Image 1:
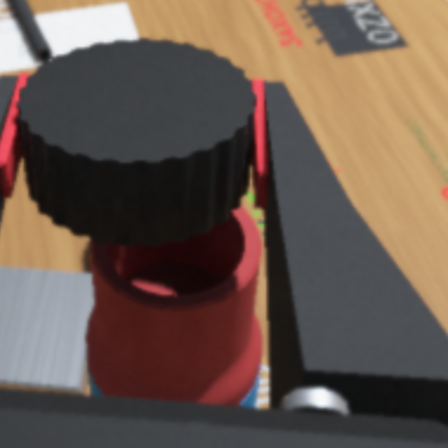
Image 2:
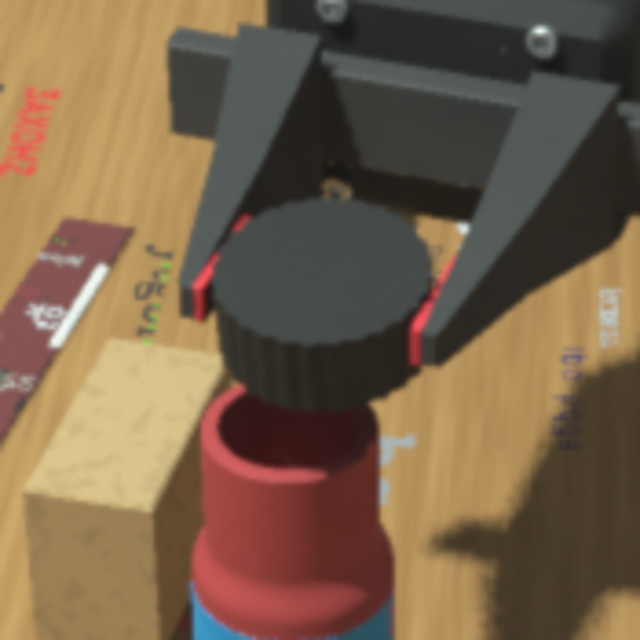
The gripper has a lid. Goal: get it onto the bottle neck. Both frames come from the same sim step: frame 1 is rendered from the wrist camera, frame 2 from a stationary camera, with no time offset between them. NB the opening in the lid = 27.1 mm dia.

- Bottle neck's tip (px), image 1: (174, 238)
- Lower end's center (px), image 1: (136, 172)
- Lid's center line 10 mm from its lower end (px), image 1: (135, 112)
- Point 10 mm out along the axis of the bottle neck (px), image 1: (174, 193)
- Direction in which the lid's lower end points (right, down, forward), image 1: [0.06, 0.82, 0.56]
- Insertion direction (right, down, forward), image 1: [0.07, 0.74, 0.66]
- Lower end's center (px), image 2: (327, 337)
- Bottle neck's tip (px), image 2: (290, 424)
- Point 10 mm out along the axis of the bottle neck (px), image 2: (288, 370)
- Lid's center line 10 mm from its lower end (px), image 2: (323, 285)
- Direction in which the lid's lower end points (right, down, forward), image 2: [0.03, 0.75, 0.66]
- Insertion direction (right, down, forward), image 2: [-0.01, 0.83, 0.56]
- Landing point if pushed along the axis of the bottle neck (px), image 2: (328, 424)
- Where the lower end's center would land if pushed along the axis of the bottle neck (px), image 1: (138, 246)
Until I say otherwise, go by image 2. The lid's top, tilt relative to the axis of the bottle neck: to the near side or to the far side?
Near side
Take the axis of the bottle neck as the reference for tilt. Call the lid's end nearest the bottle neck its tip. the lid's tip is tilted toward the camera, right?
no
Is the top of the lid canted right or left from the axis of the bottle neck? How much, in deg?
Left, 3°
